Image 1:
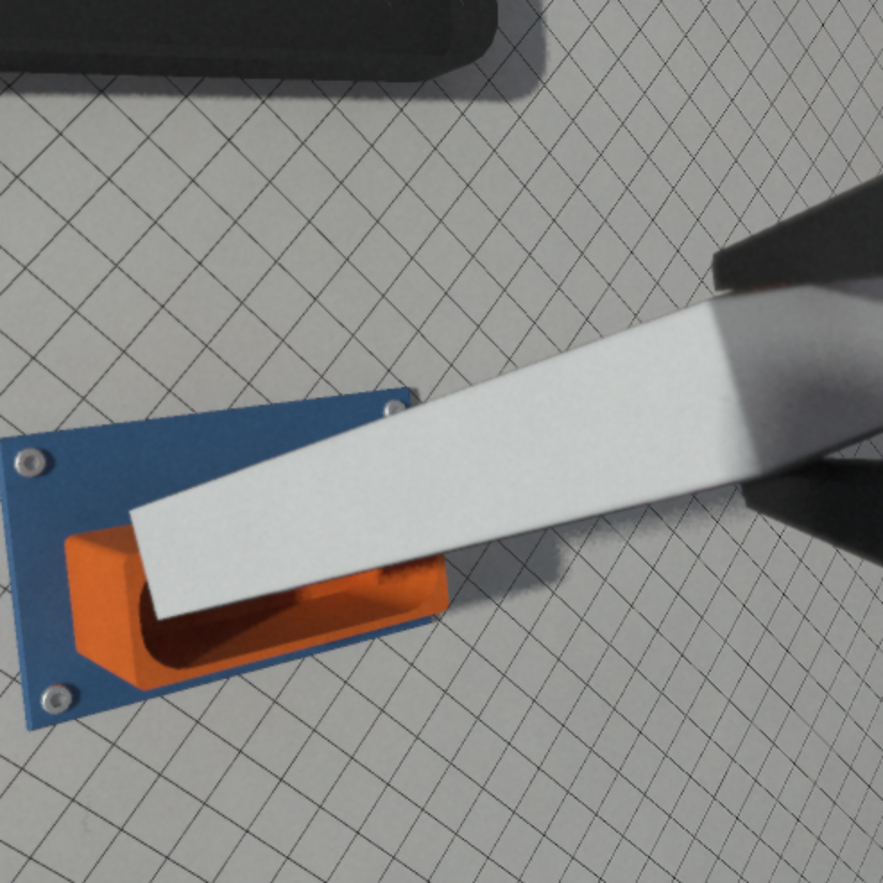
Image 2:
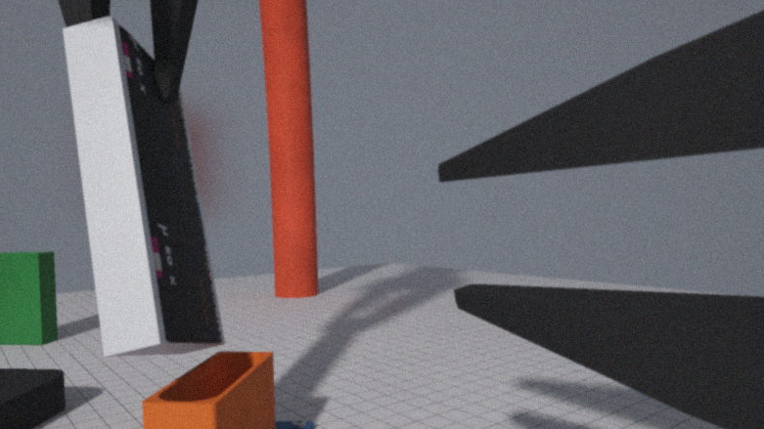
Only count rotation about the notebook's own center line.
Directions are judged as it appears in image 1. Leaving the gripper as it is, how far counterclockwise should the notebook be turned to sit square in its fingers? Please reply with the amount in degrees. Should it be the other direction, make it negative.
2.6
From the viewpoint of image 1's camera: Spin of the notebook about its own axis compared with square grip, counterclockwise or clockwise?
clockwise
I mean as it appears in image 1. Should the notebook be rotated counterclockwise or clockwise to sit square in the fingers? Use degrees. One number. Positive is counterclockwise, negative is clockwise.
2.6
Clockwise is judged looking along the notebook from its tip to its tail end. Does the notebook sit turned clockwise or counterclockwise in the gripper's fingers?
counterclockwise
